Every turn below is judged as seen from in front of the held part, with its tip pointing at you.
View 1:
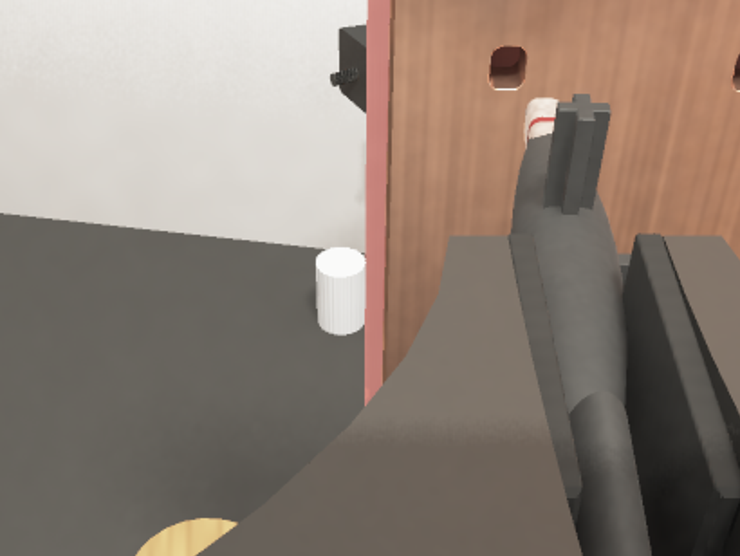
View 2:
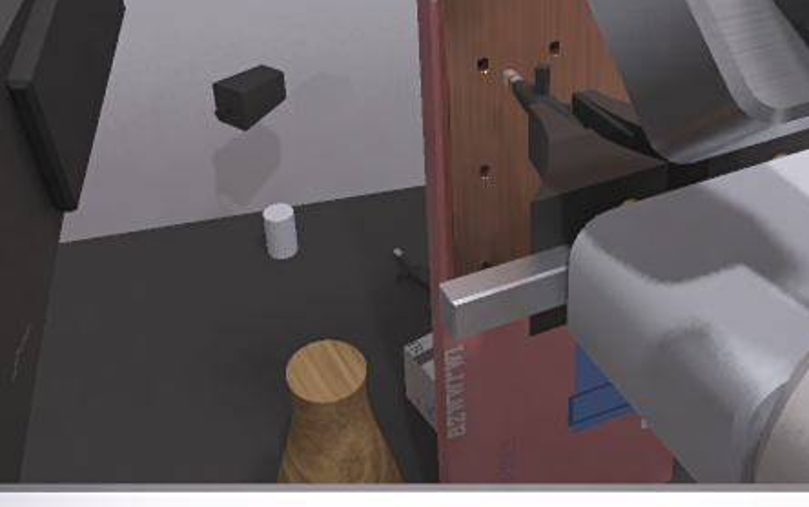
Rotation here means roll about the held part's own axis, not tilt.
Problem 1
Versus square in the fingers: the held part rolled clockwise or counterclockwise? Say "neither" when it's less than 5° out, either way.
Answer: neither
